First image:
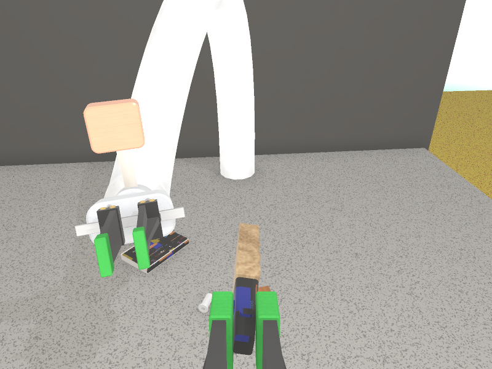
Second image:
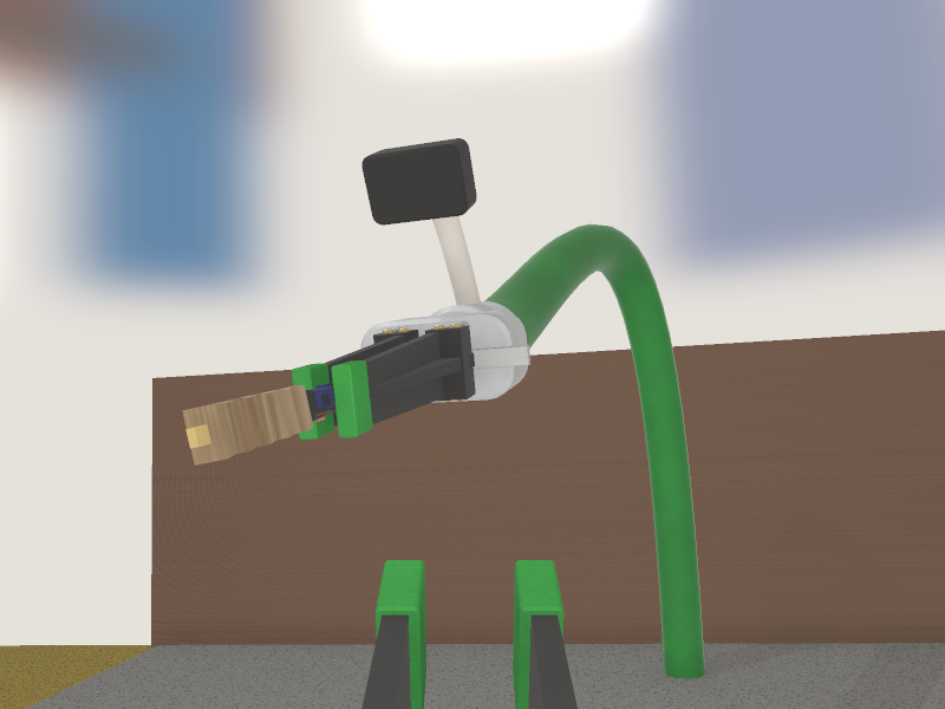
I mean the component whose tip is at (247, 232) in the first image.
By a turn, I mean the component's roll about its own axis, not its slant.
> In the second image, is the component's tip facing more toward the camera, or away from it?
Toward
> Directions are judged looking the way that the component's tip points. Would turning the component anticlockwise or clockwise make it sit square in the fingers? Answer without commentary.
Anticlockwise
